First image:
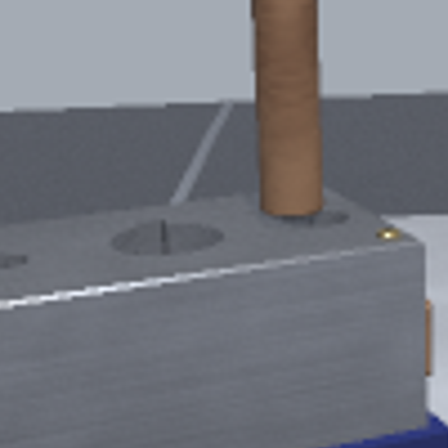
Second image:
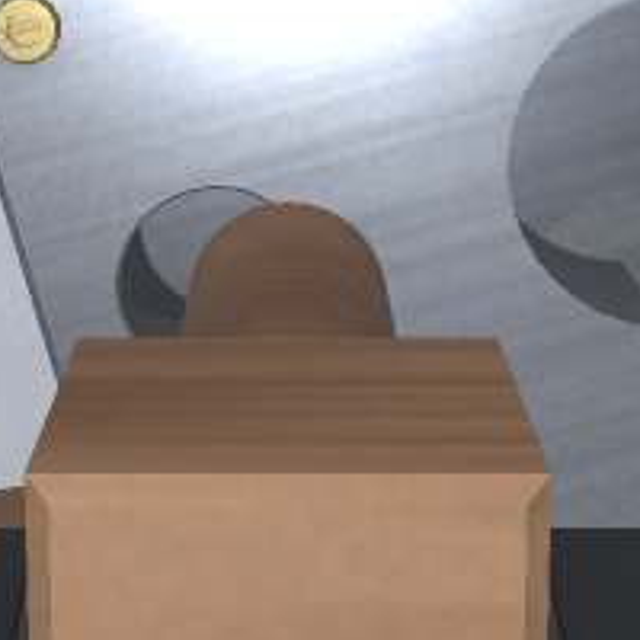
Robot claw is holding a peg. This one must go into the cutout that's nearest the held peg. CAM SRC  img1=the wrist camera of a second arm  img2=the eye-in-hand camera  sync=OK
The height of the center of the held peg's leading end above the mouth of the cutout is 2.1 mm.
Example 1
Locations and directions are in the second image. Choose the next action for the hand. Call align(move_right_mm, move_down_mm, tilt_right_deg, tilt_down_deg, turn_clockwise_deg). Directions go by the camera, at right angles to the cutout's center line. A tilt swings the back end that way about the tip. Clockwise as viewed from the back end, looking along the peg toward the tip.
align(-5.1, -0.3, 0, 0, -15)
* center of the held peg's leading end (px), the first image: [292, 210]
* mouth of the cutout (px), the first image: [315, 218]
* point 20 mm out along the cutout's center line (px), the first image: [312, 130]
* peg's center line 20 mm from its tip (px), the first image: [288, 121]
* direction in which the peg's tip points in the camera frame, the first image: [0.03, 0.97, 0.24]
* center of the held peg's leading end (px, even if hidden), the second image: [287, 297]
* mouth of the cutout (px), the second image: [217, 287]
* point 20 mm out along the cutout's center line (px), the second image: [208, 350]
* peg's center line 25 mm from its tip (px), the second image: [287, 381]
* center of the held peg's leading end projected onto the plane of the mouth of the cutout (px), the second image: [287, 291]
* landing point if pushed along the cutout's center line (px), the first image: [292, 219]
